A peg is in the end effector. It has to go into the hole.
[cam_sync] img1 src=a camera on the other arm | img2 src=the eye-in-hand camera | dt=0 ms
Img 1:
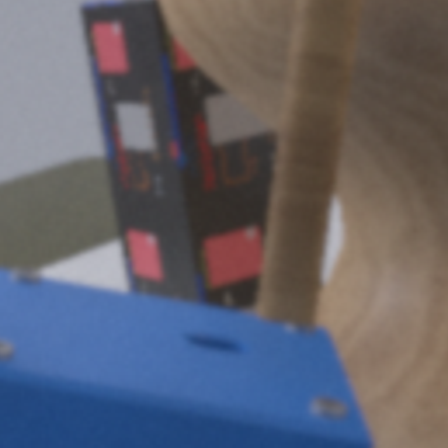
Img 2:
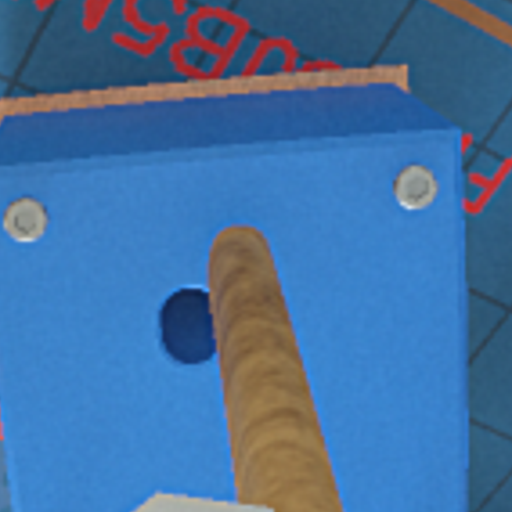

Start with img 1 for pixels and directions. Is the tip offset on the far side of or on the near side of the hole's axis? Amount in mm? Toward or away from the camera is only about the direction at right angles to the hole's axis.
near side, 4.2 mm

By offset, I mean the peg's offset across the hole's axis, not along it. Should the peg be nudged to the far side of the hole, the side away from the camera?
Yes
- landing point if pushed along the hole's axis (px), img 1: (276, 363)
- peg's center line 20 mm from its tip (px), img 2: (253, 336)
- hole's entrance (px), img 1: (216, 342)
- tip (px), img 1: (286, 319)

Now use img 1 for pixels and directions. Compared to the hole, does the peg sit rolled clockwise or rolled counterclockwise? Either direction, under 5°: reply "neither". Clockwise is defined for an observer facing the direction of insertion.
clockwise
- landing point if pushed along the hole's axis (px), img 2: (234, 248)
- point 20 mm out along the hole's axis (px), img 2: (199, 390)

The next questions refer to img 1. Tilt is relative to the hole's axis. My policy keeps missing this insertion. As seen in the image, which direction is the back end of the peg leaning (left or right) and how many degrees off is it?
Left, 4 degrees

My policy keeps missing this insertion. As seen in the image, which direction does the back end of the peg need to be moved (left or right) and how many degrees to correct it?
Right, 4 degrees
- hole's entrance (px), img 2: (191, 327)

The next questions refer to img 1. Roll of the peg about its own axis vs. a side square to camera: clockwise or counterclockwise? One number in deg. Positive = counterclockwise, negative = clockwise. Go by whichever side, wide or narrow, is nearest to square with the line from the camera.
-8
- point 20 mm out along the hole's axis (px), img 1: (244, 200)
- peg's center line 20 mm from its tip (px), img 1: (306, 170)
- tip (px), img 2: (238, 262)

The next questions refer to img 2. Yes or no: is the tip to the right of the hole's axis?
yes

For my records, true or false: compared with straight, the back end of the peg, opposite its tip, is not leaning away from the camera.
False

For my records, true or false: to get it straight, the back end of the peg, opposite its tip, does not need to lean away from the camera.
True
